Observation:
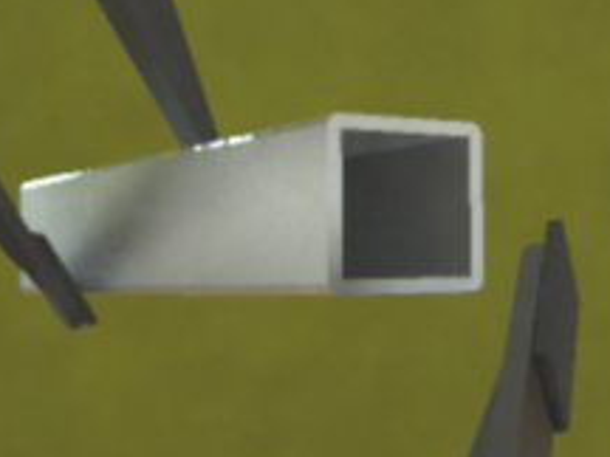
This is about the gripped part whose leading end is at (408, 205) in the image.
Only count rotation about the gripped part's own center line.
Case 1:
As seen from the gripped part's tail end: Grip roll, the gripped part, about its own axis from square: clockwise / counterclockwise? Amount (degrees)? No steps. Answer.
Counterclockwise, 30 deg
